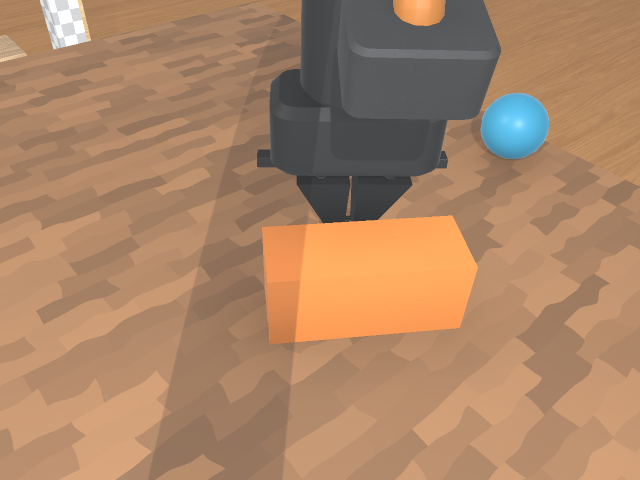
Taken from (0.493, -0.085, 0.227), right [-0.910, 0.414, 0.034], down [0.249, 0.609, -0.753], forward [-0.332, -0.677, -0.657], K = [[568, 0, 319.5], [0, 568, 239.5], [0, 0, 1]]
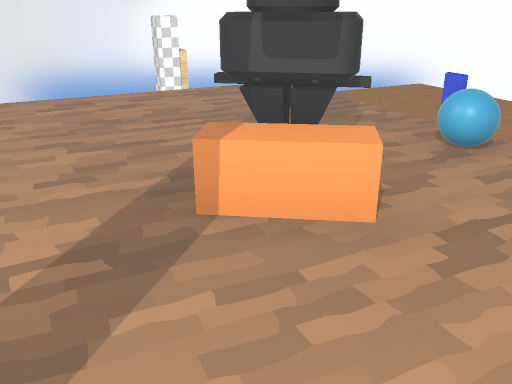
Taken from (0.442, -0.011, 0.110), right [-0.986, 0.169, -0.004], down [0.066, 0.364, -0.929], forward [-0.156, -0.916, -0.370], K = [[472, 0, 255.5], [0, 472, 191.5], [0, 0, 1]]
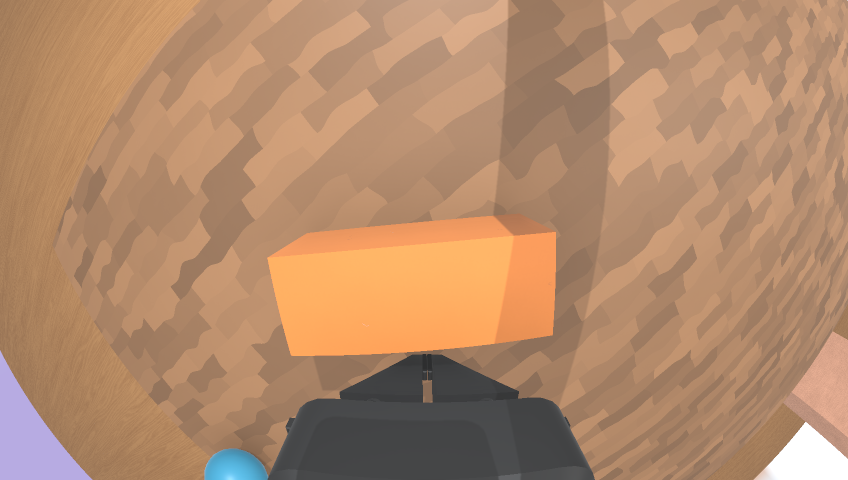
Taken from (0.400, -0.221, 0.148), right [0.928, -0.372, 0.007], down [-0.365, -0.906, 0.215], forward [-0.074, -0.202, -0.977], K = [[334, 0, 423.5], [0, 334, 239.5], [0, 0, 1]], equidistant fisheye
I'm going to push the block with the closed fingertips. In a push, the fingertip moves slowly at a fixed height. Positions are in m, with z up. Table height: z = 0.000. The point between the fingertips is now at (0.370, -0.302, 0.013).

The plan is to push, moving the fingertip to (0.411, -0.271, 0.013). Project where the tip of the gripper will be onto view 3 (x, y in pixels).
(489, 269)

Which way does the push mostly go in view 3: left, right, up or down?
up

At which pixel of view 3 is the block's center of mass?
(415, 280)

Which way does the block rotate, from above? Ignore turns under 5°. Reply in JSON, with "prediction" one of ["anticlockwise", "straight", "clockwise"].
{"prediction": "anticlockwise"}

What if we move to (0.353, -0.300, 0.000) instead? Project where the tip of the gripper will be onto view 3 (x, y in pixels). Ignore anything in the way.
(394, 352)

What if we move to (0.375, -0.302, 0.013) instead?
(437, 354)

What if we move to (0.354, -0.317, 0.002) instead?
(409, 378)
